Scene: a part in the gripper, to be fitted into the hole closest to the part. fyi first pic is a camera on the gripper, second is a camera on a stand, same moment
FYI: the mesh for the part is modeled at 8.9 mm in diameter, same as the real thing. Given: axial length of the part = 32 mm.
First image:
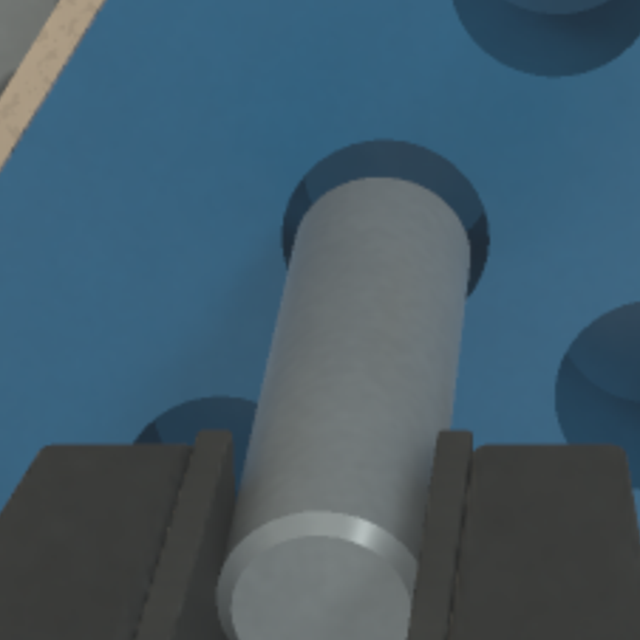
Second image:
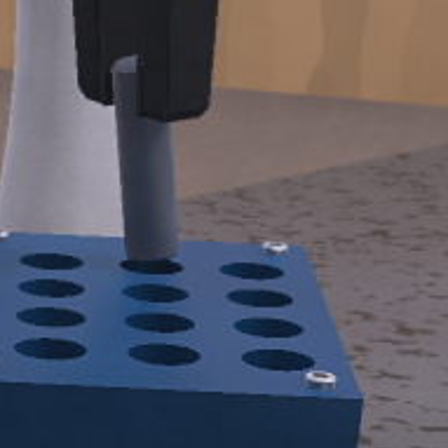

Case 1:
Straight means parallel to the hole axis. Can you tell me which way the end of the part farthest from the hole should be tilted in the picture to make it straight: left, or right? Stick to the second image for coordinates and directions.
Right

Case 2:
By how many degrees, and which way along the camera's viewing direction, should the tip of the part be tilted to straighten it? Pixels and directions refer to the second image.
4.2° toward the camera

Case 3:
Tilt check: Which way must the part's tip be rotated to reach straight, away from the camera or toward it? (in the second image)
The tip must be rotated 4.2° toward the camera.

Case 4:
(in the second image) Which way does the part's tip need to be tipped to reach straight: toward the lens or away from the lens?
Toward the lens, by 4.2°.
